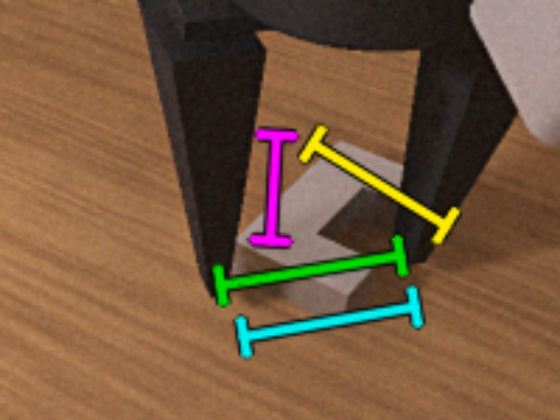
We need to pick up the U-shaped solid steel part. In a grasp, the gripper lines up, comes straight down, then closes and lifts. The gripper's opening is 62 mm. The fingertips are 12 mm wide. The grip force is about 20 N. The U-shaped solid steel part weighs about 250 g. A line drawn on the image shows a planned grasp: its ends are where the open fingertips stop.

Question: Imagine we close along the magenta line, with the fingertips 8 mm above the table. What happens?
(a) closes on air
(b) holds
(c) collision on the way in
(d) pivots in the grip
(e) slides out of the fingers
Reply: c
